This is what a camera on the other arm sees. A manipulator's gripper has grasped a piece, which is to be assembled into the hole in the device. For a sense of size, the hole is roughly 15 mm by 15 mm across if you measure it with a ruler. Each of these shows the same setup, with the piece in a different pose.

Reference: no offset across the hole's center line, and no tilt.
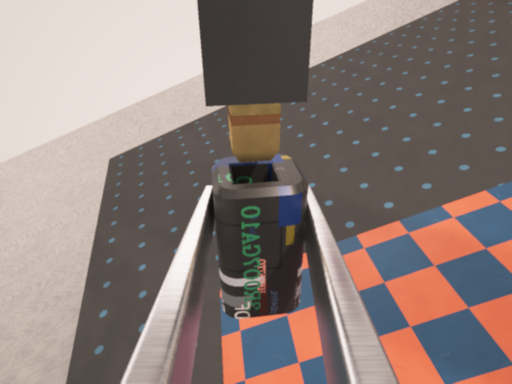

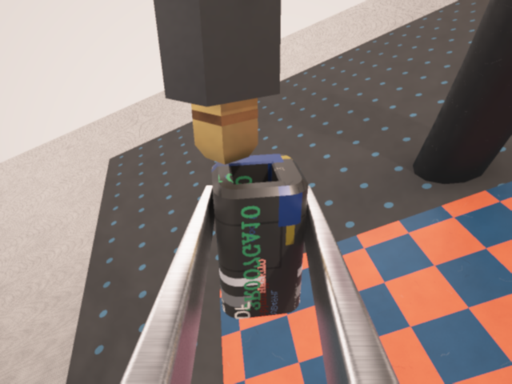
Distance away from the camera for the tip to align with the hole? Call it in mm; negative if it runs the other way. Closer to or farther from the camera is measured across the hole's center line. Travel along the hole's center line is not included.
0.2
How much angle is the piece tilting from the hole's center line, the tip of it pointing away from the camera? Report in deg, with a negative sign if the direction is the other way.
-5
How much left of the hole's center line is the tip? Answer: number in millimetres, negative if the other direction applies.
8.8
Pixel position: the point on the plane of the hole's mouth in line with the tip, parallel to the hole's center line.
[228, 172]
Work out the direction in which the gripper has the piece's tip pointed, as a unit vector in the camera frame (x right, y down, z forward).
[0.02, 0.91, 0.42]

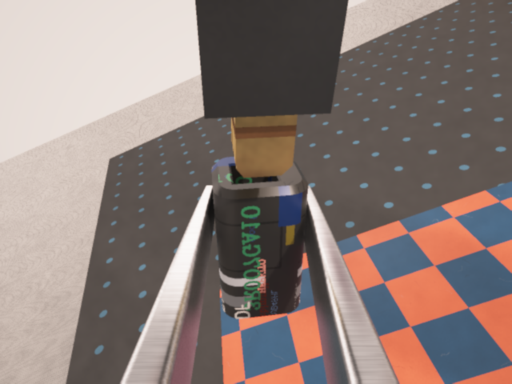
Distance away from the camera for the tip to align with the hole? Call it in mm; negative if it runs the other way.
18.0
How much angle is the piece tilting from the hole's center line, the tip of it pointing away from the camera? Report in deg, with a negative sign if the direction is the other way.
7
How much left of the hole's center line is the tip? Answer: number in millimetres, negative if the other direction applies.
-2.0
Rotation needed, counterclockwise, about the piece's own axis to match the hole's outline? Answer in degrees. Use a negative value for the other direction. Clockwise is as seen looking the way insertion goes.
0
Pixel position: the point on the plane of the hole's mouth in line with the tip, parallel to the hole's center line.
[260, 198]
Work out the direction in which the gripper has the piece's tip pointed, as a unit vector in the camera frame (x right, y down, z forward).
[-0.02, 0.80, 0.60]

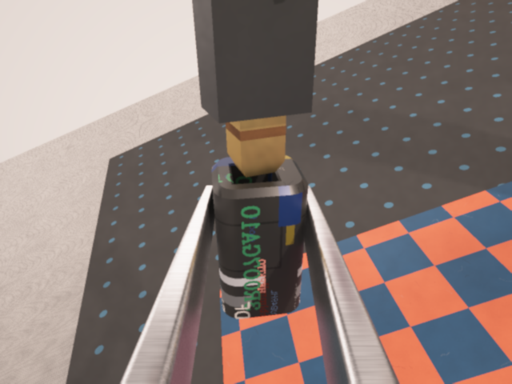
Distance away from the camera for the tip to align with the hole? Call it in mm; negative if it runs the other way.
1.8
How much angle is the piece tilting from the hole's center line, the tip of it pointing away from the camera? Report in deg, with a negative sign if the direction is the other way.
-2
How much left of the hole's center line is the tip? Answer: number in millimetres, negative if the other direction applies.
-0.6
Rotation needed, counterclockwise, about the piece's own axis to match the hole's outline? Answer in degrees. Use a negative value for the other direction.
-14
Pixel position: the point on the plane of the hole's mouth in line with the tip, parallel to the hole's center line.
[255, 174]
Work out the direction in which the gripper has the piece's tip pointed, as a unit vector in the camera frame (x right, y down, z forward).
[0.01, 0.89, 0.46]
